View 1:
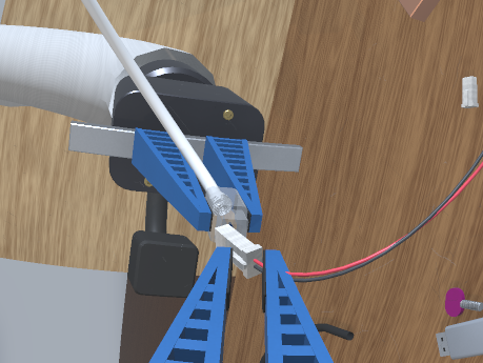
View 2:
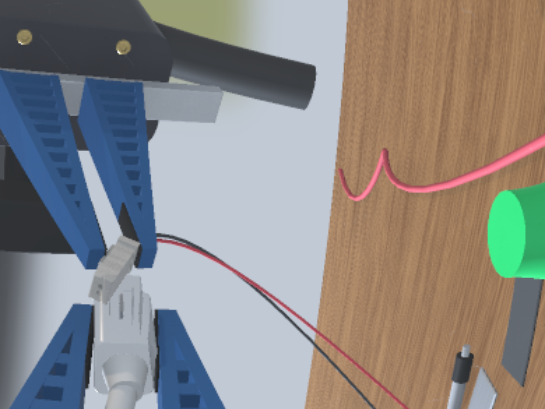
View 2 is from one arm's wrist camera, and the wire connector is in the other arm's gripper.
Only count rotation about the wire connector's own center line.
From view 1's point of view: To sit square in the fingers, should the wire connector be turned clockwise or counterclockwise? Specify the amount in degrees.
Clockwise, 5°
